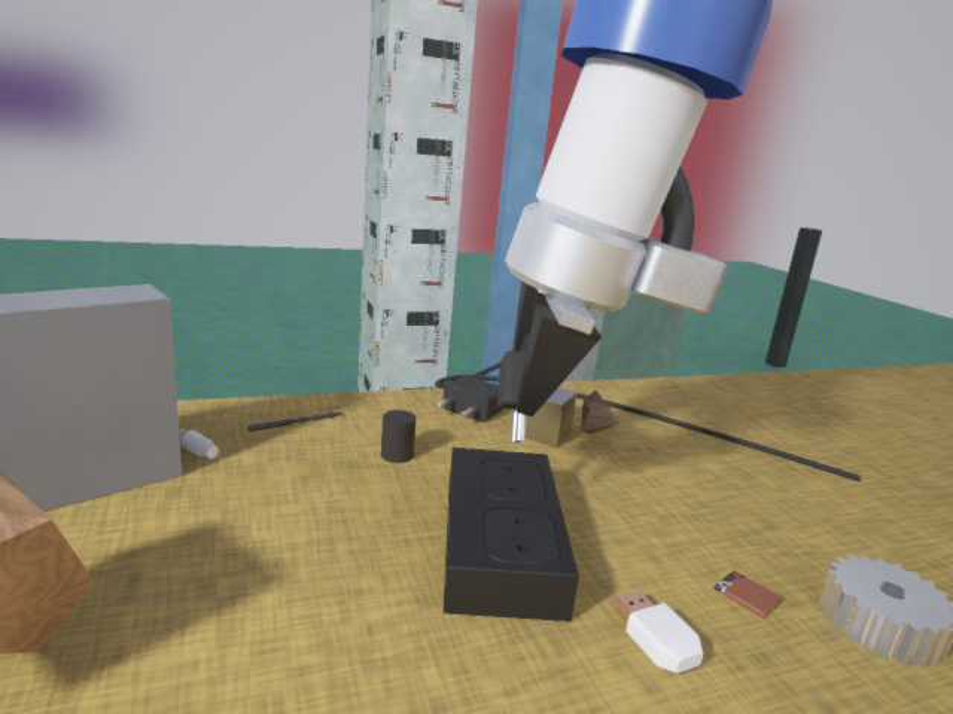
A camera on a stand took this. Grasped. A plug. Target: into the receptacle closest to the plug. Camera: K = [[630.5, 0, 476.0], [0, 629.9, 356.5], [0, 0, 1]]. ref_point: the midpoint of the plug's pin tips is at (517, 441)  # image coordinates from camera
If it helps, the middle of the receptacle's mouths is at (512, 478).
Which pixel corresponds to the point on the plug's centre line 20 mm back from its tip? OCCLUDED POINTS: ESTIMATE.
(519, 400)

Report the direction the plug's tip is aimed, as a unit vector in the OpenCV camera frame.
[-0.07, 0.99, -0.15]

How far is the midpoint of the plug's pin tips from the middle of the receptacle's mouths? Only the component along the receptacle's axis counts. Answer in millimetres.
20.1 mm

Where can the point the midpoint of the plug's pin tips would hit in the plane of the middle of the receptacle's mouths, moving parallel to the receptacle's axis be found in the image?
(512, 478)

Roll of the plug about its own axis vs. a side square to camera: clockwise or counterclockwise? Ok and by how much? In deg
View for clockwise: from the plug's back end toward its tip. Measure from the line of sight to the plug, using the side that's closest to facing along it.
Counterclockwise, 7°

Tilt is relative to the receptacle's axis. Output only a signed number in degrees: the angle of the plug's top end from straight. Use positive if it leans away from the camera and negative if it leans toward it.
27

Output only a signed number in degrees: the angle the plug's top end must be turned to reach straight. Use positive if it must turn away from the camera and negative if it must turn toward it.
-27
